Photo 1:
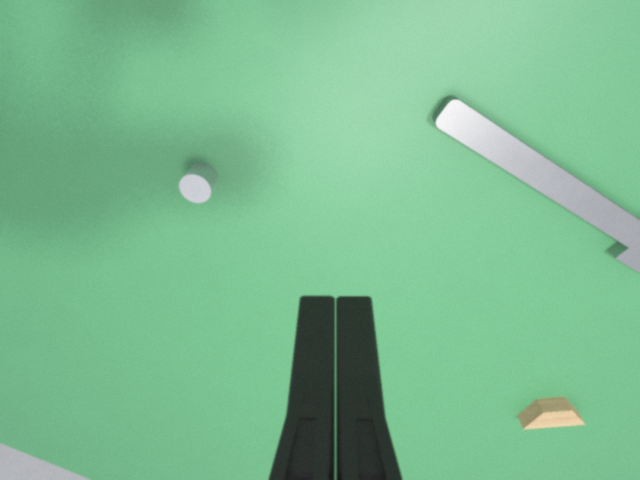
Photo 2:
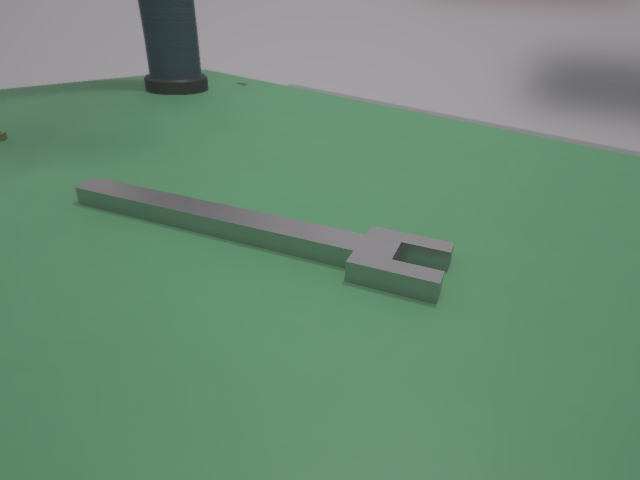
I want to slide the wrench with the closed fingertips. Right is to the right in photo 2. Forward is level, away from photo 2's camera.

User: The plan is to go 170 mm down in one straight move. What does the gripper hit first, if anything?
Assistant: Nothing
